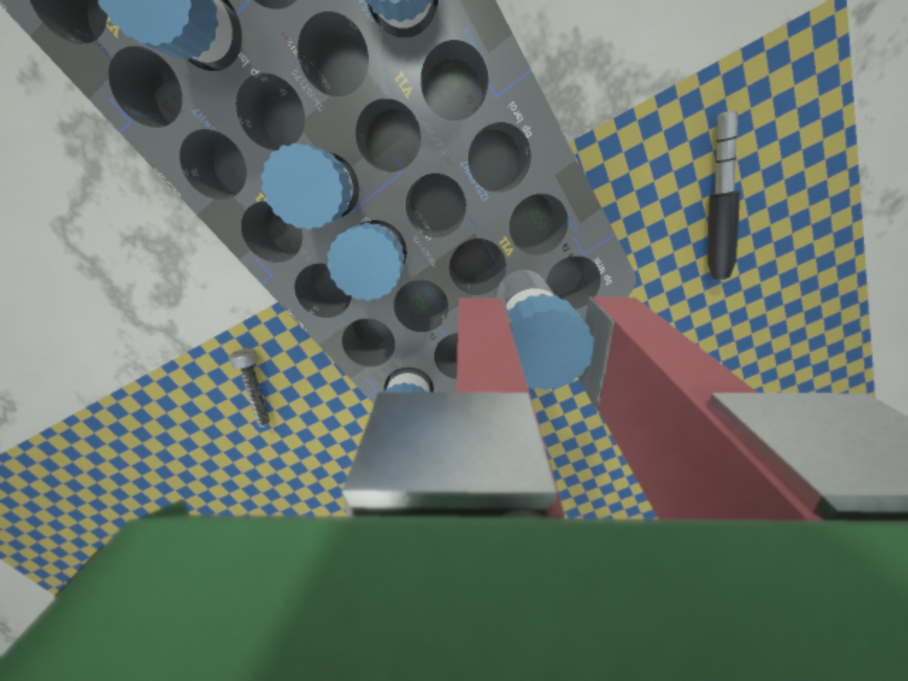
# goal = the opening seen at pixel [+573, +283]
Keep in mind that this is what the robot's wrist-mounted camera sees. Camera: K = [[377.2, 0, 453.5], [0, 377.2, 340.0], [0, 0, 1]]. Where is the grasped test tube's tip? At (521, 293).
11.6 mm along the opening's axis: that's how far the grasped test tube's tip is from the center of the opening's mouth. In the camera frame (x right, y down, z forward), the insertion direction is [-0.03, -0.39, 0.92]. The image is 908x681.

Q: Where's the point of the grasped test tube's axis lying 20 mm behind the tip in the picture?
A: (530, 313)
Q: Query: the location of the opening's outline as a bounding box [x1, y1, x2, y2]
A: [545, 255, 600, 310]
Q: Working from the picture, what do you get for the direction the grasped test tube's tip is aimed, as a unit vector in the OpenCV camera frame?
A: [0.02, -0.43, 0.90]
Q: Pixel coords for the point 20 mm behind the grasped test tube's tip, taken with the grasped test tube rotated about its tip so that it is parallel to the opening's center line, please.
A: (534, 311)
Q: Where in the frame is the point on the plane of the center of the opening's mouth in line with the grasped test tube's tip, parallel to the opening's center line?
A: (516, 285)
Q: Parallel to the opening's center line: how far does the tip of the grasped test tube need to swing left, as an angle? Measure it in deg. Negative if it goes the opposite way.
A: 3
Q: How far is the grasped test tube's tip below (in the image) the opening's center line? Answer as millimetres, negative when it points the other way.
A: 1
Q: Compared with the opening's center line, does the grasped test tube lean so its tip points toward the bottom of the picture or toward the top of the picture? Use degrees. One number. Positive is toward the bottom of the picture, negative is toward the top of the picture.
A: -2
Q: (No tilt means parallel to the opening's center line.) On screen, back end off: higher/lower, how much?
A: Lower, 2°
